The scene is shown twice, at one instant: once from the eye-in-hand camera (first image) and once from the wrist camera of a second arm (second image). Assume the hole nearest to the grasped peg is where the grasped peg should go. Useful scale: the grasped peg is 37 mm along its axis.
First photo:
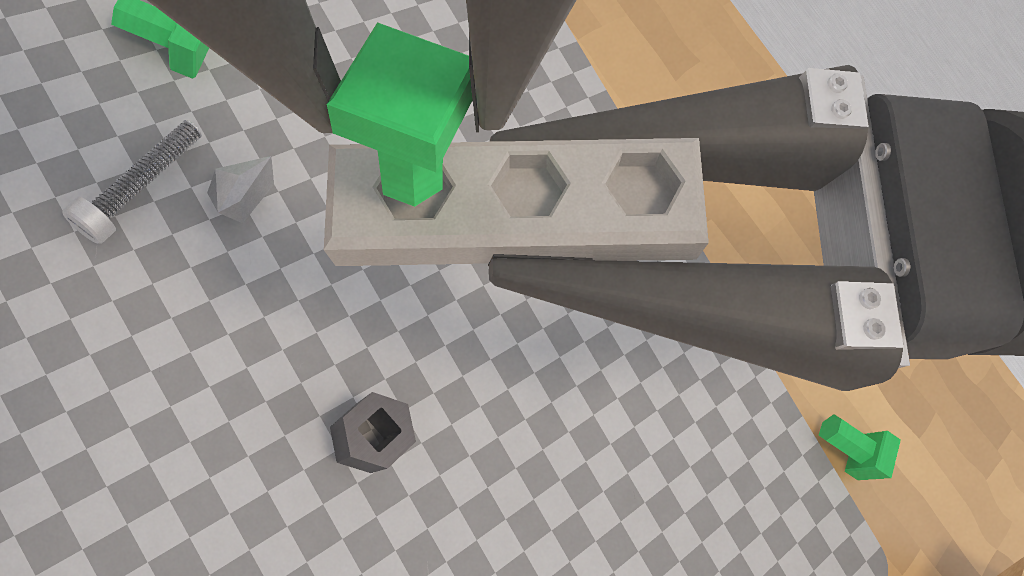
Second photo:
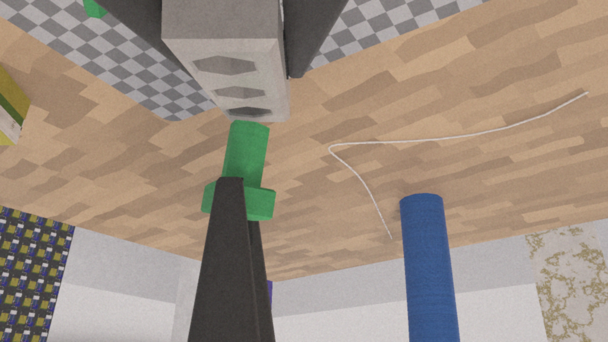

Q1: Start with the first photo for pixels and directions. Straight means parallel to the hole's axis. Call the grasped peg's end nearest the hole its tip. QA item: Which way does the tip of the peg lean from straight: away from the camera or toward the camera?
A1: The tip leans 6° toward the camera.
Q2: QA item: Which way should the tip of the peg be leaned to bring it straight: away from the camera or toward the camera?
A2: The tip should be leaned 6° away from the camera.
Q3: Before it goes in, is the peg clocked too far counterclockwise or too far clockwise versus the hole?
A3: clockwise
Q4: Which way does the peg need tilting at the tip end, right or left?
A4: Right
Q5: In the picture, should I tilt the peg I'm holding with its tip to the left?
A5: No
